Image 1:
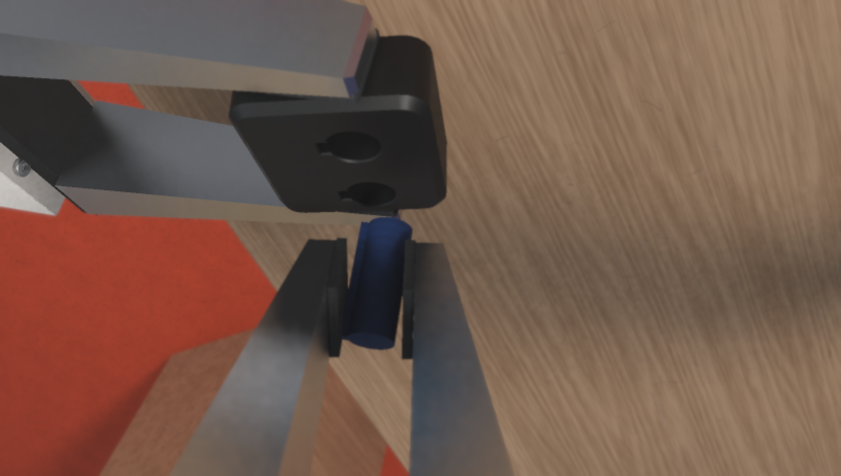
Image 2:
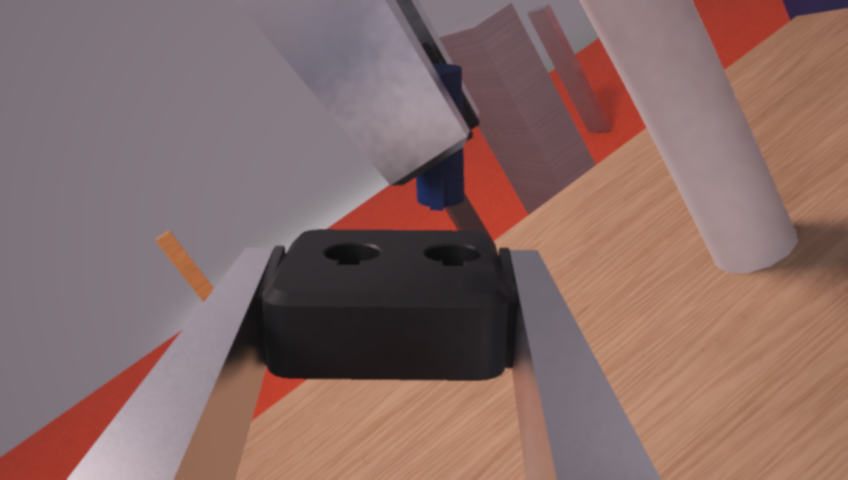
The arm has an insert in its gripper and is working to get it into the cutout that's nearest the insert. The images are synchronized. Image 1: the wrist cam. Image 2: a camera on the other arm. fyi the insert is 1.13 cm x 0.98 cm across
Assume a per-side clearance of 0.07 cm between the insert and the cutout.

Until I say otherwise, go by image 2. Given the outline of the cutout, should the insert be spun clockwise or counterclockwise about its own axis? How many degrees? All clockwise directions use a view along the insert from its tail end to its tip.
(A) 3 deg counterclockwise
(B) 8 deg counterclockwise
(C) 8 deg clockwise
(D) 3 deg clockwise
B
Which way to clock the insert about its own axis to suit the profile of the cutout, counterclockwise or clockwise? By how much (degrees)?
8 deg counterclockwise
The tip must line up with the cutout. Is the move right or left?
Right
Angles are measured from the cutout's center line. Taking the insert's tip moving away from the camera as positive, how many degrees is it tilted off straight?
6°
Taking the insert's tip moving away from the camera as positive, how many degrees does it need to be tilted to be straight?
-6°
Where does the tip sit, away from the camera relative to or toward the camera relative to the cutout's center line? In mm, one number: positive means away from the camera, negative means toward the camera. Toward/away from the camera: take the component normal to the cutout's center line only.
5.2
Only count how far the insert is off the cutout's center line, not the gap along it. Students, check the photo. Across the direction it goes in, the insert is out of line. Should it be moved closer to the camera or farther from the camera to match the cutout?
Closer
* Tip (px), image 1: (390, 228)
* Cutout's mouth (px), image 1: (371, 195)
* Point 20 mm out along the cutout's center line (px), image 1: (366, 276)
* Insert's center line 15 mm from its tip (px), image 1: (379, 290)
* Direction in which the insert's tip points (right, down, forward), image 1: [0.13, -0.88, 0.45]
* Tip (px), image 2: (440, 198)
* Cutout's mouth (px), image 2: (452, 252)
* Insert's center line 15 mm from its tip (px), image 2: (438, 127)
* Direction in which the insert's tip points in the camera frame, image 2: [0.04, 0.91, 0.41]
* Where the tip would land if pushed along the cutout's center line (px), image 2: (440, 244)
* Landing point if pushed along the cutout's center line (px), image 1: (392, 188)
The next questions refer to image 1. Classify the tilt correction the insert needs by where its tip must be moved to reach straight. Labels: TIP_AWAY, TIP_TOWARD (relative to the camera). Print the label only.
TIP_TOWARD
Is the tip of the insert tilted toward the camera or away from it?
away
